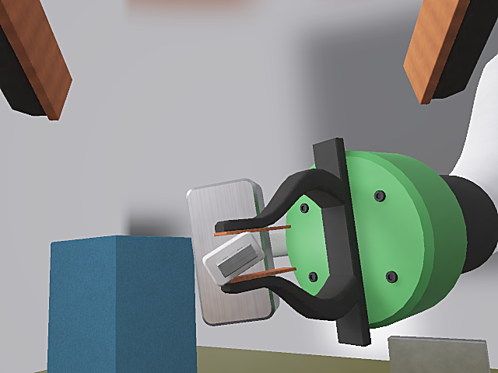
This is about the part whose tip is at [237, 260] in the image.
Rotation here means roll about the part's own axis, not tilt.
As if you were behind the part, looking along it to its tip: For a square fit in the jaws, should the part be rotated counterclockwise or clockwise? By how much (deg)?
counterclockwise, 26°
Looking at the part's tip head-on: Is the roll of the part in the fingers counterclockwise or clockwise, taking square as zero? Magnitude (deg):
counterclockwise, 26°
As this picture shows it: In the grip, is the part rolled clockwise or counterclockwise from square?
counterclockwise
